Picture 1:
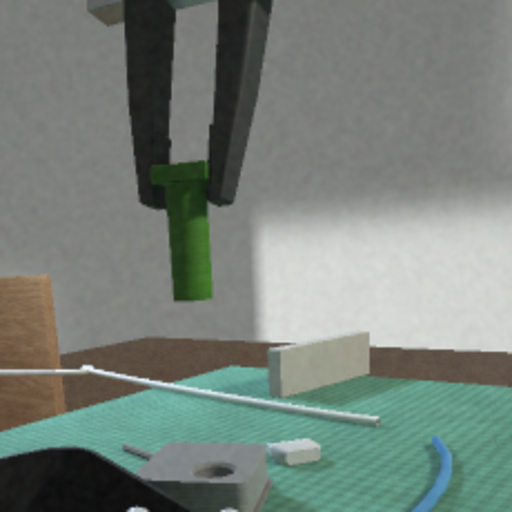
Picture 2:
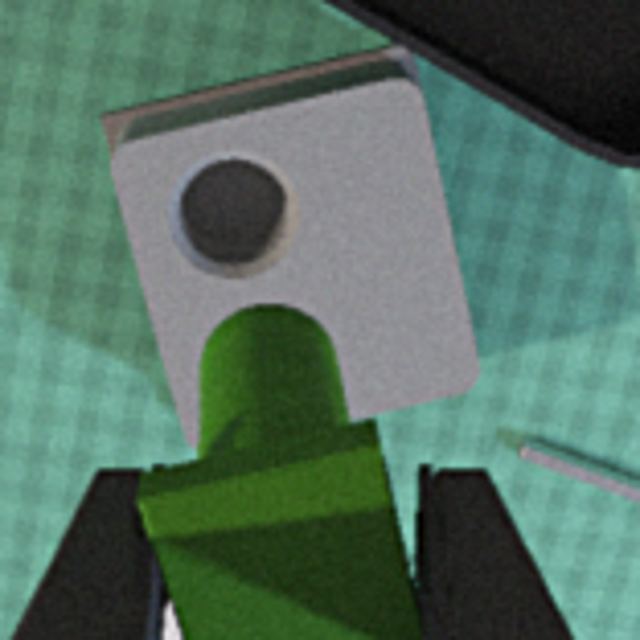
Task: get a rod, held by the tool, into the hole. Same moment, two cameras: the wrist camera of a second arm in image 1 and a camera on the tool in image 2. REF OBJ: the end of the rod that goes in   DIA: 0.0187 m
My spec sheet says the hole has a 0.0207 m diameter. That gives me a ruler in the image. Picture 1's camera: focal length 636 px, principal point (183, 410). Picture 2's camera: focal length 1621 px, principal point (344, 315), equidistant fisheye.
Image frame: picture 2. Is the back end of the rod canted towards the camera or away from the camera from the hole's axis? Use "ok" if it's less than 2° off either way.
ok
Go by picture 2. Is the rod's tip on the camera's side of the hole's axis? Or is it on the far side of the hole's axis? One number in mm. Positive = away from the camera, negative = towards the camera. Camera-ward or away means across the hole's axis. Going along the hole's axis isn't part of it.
-2.2
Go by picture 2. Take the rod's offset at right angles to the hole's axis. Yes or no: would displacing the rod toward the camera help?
No
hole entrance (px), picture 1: (213, 469)
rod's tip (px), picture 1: (193, 299)
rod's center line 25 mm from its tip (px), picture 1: (189, 245)
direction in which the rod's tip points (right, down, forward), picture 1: [0.07, 0.97, 0.24]
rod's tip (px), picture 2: (269, 368)
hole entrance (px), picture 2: (234, 215)
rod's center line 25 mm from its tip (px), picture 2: (275, 443)
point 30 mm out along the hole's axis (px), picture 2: (235, 264)
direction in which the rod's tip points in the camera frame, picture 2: [-0.08, -0.33, 0.94]
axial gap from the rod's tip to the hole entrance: 85.1 mm
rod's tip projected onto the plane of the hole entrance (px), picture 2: (254, 202)
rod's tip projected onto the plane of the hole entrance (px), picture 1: (204, 470)
